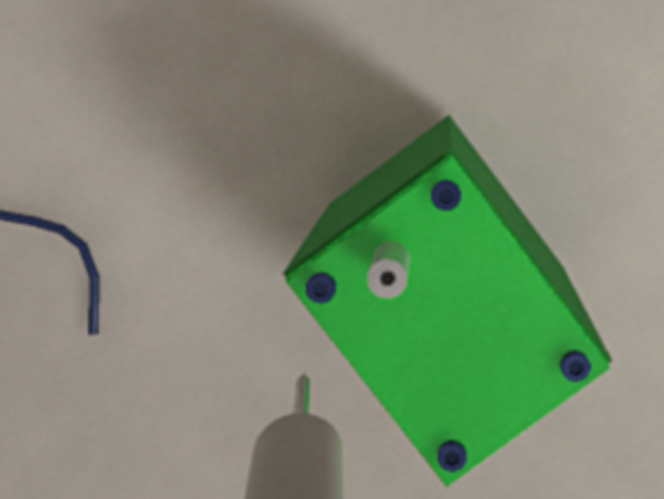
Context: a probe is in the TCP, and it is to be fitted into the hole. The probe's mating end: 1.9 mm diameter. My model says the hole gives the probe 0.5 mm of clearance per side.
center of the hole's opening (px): (387, 279)
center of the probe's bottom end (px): (304, 373)
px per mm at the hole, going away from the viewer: 5.2
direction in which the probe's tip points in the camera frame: [-0.15, -0.12, 0.98]
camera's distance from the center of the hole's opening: 16.0 cm
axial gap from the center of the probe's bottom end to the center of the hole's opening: 4.50 cm
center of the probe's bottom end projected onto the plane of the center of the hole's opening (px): (343, 276)

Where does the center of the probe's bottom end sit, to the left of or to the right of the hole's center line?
left

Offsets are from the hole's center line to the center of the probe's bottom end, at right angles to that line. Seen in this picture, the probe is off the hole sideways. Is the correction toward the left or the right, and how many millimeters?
Toward the right, 8.1 mm

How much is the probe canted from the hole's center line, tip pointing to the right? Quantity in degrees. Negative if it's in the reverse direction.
-8

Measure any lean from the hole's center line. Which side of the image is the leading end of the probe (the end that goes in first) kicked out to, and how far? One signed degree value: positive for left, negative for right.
8°

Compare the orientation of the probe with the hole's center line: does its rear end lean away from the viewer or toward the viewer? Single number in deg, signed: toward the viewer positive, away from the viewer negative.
0
